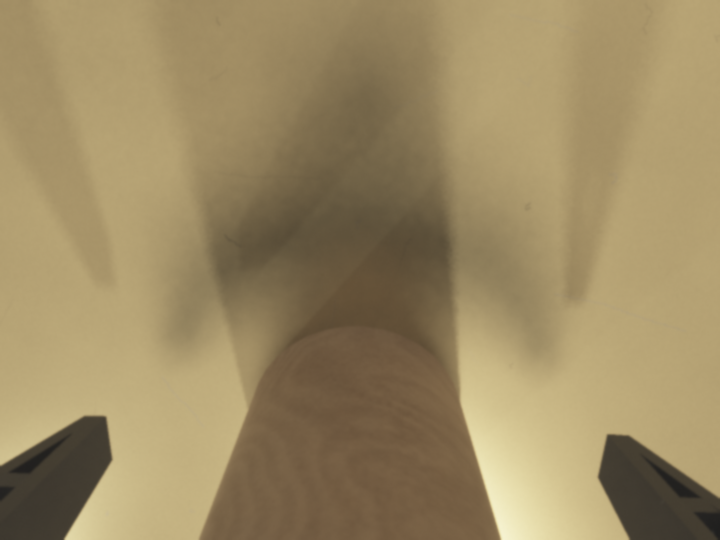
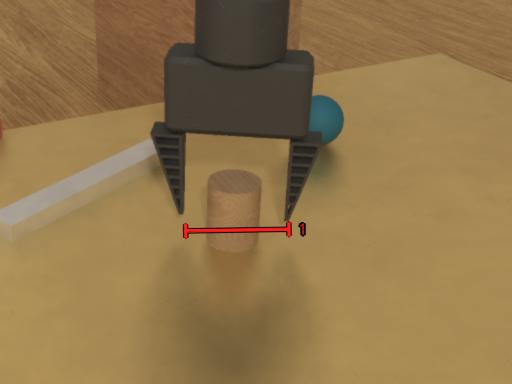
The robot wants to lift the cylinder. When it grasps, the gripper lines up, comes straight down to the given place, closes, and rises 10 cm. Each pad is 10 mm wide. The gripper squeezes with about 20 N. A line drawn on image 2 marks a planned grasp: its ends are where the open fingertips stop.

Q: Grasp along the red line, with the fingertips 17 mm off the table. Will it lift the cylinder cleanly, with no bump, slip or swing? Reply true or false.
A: true
